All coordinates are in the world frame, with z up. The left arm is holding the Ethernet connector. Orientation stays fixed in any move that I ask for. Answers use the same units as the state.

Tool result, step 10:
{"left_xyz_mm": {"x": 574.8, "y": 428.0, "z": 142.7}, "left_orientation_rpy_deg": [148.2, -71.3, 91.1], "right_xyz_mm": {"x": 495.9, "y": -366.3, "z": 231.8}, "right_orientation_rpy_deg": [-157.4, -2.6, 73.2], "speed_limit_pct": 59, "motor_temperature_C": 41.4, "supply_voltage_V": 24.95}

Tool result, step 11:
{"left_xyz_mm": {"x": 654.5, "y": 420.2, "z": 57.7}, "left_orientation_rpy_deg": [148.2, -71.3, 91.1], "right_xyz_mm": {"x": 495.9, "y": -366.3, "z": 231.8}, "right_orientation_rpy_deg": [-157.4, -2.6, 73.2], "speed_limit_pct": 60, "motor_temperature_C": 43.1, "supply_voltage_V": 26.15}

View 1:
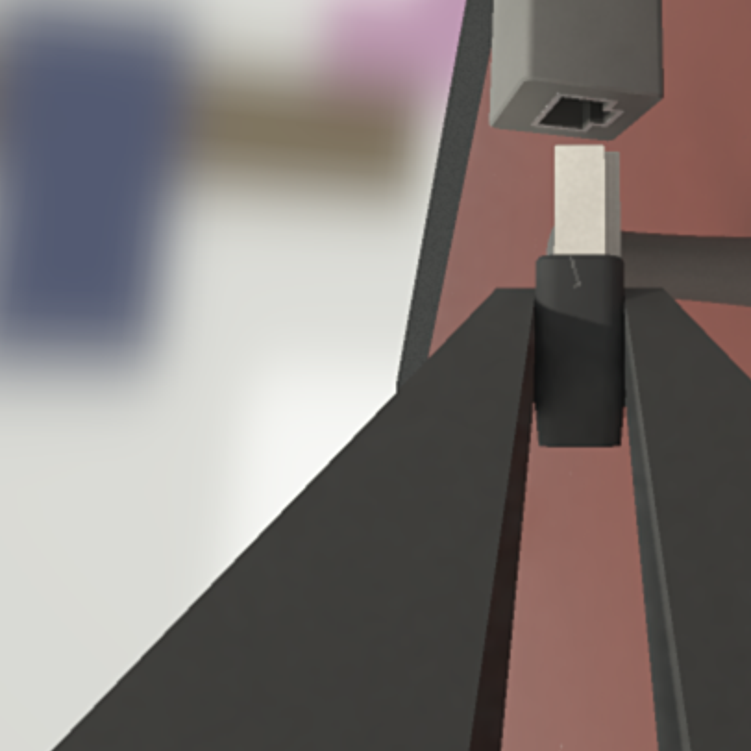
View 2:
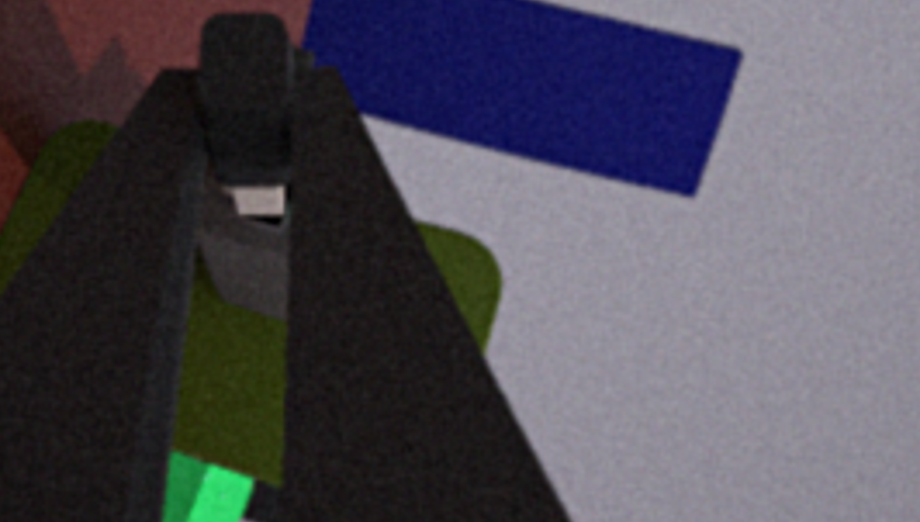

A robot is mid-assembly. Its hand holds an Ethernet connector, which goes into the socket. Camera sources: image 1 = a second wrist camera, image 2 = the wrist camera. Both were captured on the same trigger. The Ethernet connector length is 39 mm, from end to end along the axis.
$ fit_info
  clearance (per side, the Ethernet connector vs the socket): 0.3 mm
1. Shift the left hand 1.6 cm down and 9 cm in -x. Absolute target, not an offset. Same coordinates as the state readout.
{"x": 564.5, "y": 420.2, "z": 41.7}
